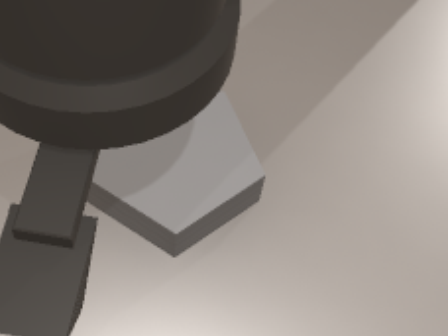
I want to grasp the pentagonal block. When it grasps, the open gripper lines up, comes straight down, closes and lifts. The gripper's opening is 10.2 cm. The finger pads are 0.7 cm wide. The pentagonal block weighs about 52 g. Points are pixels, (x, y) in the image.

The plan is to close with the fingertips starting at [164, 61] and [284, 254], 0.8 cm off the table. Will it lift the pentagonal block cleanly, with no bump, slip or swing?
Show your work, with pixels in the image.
Way in: clear.
The fingers overlap it by 1.1 cm from their tips.
Width at the pads: 4.9 cm
Once gripped, the pads press on it about 20° from head-on.
Weight: about 52 g
Center of mass: [173, 164], 2.0 cm horizontally from the middle of where it's gripped
The pads can hold that.
Answer: Yes.
